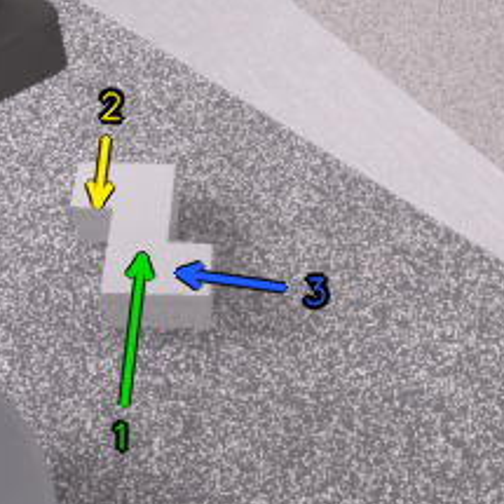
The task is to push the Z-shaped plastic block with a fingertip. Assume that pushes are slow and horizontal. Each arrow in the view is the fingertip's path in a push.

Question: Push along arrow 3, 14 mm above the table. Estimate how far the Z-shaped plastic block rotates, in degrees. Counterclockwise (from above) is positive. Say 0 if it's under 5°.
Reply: -16

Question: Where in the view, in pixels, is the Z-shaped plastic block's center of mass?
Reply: (142, 242)

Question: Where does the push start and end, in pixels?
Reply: From (283, 287) to (179, 273)
